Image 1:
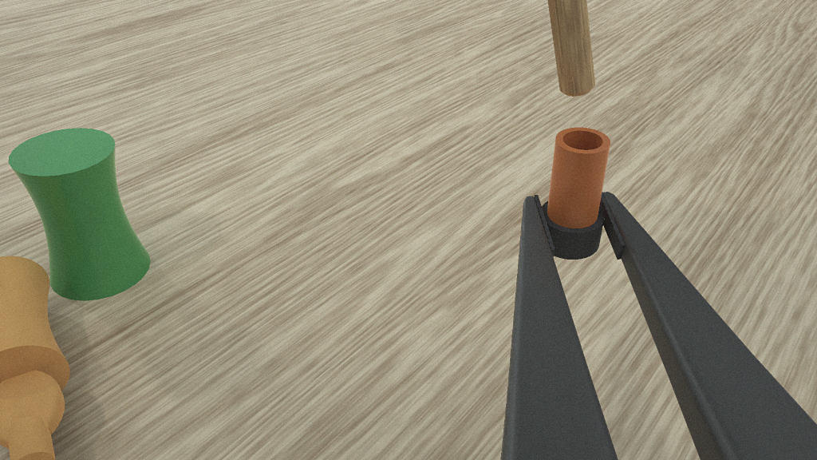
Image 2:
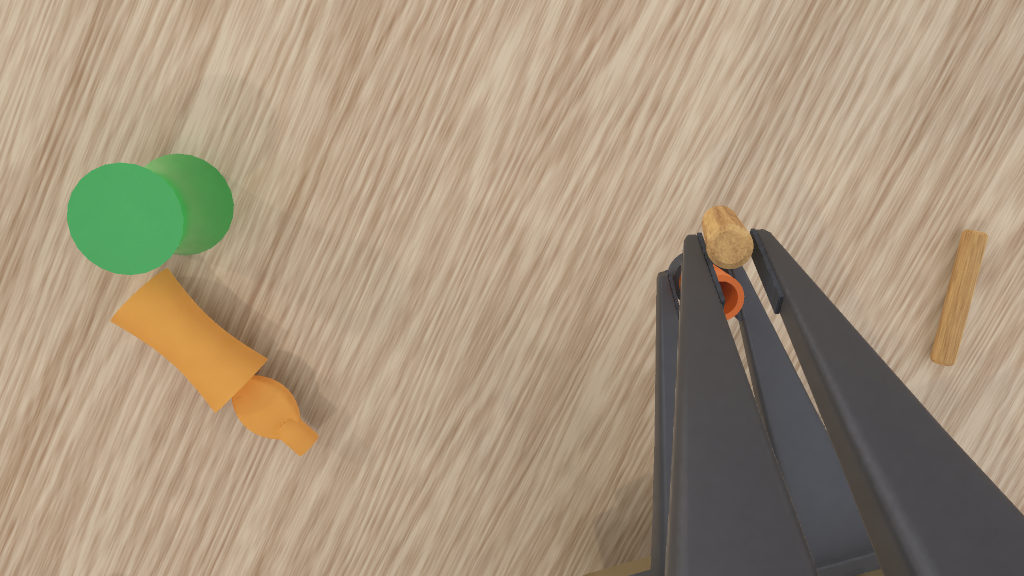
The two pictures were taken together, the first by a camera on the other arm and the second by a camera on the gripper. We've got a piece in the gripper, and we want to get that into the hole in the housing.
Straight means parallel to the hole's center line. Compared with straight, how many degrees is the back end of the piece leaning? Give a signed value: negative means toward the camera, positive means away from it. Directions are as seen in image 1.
+2°
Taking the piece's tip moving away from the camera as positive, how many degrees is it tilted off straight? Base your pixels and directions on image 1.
-2°
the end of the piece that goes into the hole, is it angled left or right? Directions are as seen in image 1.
right
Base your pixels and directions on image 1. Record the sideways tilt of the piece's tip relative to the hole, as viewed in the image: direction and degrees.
Right, 13°
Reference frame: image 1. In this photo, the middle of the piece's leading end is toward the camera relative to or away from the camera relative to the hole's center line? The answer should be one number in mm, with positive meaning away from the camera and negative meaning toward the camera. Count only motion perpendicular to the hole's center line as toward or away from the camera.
18.3
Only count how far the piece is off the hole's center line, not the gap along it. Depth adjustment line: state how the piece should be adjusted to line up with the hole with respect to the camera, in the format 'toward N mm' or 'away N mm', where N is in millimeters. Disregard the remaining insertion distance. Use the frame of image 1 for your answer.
toward 18.3 mm
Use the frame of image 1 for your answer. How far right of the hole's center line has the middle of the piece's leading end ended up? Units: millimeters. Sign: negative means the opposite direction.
-2.5
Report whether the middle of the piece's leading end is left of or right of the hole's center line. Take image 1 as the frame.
left
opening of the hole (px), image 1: [582, 140]
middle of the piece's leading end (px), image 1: [577, 91]
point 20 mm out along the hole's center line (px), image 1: [596, 48]
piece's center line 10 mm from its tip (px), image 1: [572, 49]
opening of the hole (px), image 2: [720, 298]
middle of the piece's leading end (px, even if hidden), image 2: [719, 222]
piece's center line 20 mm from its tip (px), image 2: [723, 231]
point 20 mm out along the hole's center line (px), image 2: [746, 319]
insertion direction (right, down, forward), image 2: [-0.02, -0.21, 0.98]
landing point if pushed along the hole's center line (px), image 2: [716, 221]
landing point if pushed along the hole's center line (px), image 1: [576, 101]
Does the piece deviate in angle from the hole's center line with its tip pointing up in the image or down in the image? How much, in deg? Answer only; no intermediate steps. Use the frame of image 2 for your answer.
down, 2 degrees
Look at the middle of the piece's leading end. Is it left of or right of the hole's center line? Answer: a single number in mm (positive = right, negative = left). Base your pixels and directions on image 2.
-1.9
